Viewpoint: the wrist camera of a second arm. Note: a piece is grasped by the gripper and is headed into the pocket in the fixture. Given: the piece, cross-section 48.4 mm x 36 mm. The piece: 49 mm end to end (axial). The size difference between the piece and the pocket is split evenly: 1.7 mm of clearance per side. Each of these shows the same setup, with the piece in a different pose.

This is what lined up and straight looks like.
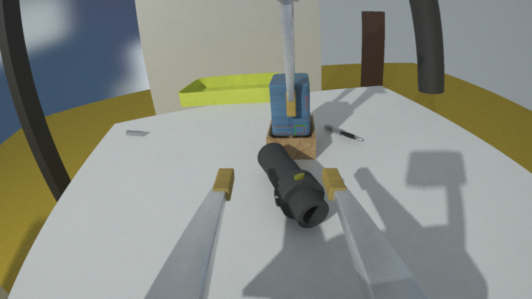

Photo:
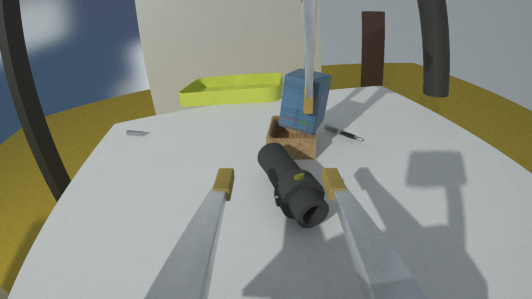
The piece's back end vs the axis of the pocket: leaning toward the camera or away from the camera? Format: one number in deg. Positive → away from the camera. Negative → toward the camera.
0
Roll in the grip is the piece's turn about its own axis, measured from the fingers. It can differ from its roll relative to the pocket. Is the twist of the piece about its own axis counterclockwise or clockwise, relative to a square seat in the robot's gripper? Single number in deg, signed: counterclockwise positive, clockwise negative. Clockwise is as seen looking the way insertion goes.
-18
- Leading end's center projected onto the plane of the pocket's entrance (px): [302, 125]
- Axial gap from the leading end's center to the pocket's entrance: 4.0 mm
